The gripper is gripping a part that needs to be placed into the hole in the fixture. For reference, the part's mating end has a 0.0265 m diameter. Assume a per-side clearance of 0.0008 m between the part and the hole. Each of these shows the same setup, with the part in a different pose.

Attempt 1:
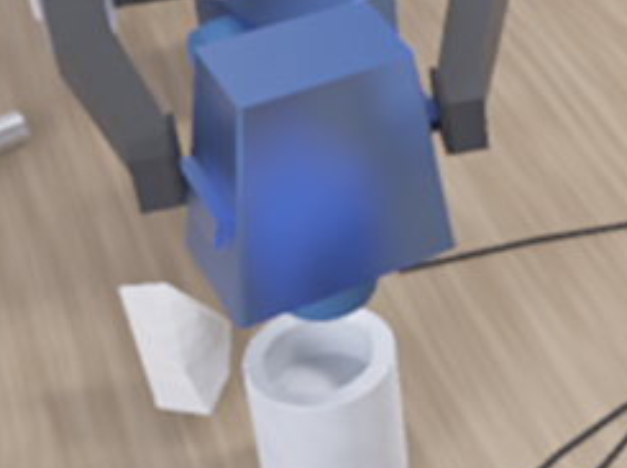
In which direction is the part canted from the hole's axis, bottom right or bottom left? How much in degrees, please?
left, 2°
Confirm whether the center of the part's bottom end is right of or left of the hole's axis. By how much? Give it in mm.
right, 4 mm
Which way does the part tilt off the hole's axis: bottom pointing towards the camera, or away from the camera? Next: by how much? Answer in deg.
away, 2°
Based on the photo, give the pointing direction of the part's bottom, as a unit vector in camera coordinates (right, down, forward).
[-0.04, 0.83, 0.56]
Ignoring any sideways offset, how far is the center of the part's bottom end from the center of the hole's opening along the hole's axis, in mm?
25 mm

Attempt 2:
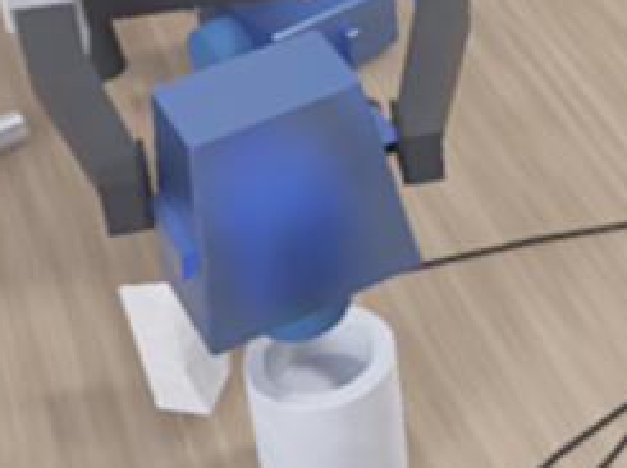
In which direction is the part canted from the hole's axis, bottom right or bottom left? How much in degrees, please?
right, 2°
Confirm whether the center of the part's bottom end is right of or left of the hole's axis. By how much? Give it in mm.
left, 3 mm
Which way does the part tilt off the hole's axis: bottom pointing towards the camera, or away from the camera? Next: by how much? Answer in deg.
away, 2°
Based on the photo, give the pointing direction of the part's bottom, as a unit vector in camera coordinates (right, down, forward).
[0.03, 0.82, 0.57]
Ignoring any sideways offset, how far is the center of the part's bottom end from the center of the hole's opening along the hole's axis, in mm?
13 mm

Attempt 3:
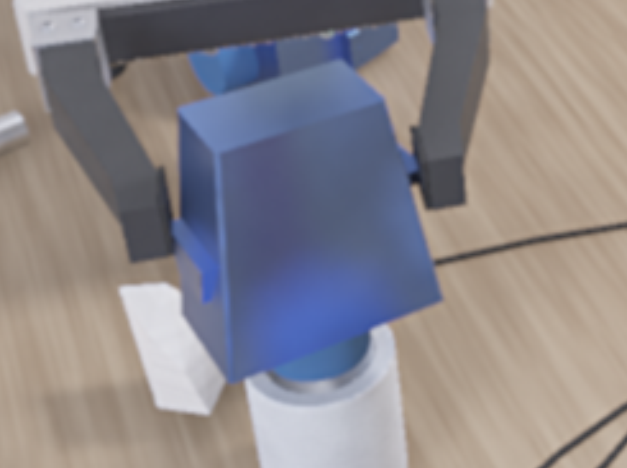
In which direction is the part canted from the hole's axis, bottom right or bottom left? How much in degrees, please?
0°
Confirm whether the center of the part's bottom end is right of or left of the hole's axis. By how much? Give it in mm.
0 mm
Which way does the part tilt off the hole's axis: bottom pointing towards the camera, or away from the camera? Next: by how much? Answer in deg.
towards, 7°
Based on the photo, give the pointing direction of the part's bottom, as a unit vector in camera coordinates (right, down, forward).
[0.04, 0.90, 0.44]
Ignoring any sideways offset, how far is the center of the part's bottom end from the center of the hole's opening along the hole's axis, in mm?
7 mm

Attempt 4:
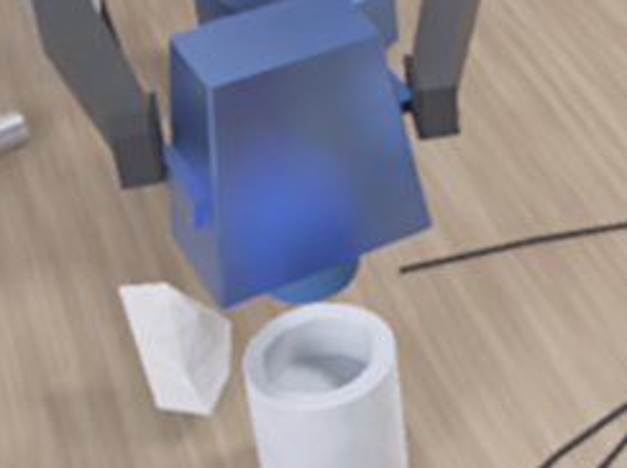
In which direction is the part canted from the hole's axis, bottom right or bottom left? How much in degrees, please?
0°
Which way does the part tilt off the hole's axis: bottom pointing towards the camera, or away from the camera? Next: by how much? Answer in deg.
0°
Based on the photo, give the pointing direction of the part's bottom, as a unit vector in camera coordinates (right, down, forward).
[0.00, 0.85, 0.53]
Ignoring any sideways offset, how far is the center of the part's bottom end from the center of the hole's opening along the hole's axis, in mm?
22 mm

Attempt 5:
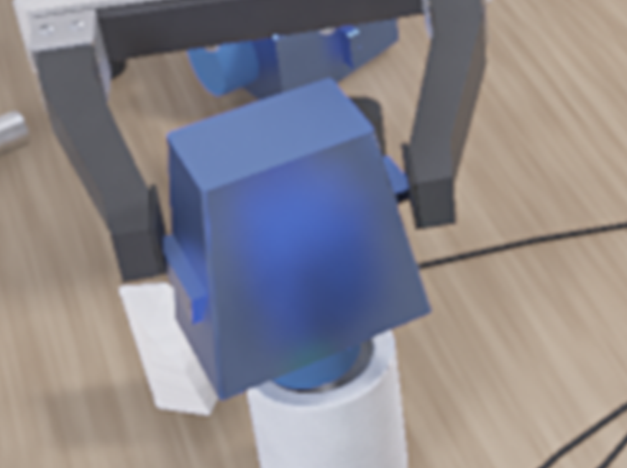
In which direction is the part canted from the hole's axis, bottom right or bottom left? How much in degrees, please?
right, 1°
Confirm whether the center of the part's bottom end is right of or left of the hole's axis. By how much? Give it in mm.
left, 2 mm
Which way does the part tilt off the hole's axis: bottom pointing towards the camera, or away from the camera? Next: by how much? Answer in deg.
0°
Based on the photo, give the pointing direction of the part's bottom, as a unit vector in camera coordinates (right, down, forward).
[0.02, 0.84, 0.54]
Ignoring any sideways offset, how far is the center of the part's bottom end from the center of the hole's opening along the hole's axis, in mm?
0 mm

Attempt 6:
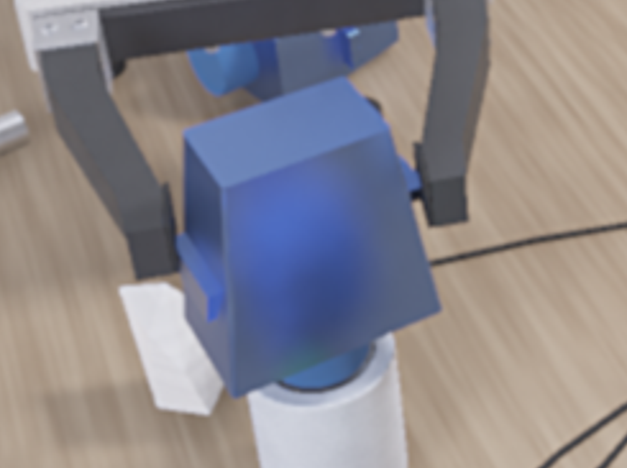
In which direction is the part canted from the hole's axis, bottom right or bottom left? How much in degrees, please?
0°
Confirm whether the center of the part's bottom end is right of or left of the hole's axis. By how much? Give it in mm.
0 mm
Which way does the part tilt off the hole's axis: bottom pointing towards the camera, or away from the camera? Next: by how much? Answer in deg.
0°
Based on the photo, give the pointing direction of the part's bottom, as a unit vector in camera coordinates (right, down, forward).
[0.00, 0.85, 0.53]
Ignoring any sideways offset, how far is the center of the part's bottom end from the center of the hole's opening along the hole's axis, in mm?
0 mm

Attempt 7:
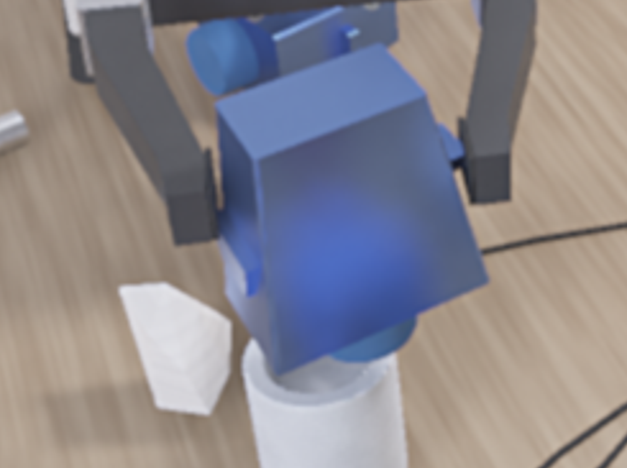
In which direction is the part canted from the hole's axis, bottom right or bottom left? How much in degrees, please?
right, 3°
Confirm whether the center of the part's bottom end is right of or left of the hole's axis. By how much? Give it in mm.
right, 13 mm
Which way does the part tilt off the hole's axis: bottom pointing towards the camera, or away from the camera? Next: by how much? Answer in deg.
0°
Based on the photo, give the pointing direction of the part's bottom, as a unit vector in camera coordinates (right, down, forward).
[0.06, 0.84, 0.54]
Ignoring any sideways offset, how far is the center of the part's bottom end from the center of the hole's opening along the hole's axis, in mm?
13 mm

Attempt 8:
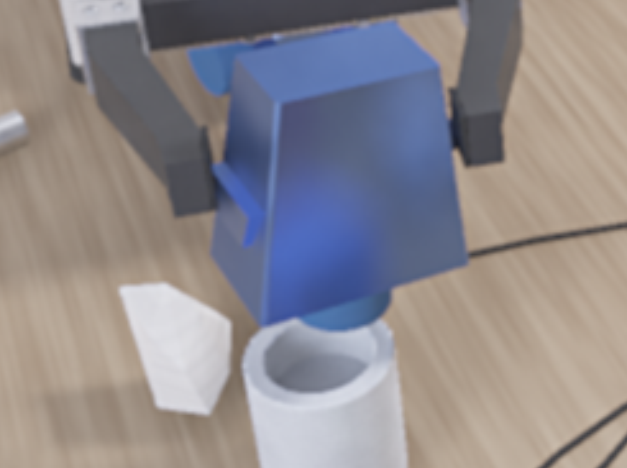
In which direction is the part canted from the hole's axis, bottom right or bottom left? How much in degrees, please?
left, 6°
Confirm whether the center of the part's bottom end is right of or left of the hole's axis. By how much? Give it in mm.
right, 7 mm
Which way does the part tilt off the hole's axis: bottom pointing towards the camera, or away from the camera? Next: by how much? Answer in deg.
towards, 4°
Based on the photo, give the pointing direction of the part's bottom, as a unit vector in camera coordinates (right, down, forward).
[-0.07, 0.89, 0.45]
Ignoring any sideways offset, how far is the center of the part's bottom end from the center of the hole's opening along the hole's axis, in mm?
11 mm
